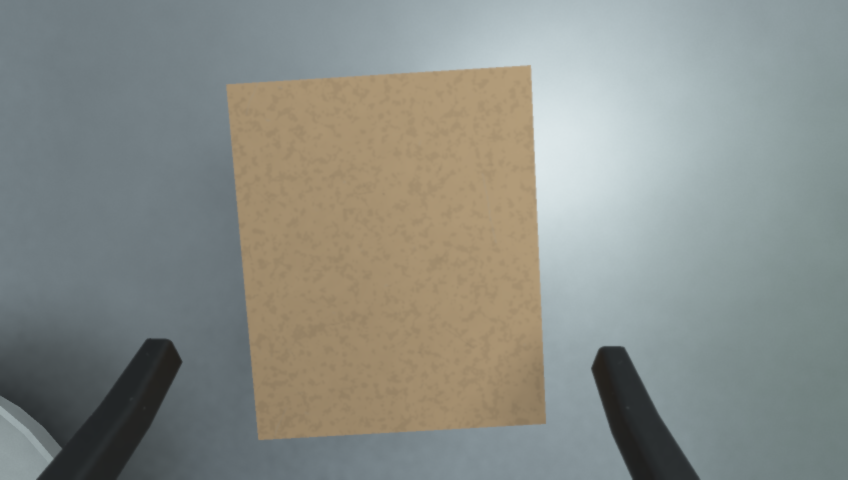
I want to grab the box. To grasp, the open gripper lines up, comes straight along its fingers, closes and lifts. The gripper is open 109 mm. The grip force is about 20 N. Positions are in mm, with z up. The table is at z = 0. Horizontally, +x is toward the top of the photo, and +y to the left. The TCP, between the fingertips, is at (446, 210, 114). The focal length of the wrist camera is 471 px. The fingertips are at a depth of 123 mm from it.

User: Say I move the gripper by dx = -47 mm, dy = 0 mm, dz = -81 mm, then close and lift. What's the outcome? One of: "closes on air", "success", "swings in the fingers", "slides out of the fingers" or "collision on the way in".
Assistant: closes on air

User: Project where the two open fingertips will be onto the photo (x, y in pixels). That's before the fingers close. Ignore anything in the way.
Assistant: (279, 399) and (526, 403)

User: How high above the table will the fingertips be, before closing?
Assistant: 33 mm

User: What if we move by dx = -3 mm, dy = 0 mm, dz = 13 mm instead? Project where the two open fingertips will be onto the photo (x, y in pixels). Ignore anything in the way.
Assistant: (150, 379) and (613, 387)

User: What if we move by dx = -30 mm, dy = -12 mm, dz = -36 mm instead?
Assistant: (271, 405) and (589, 410)
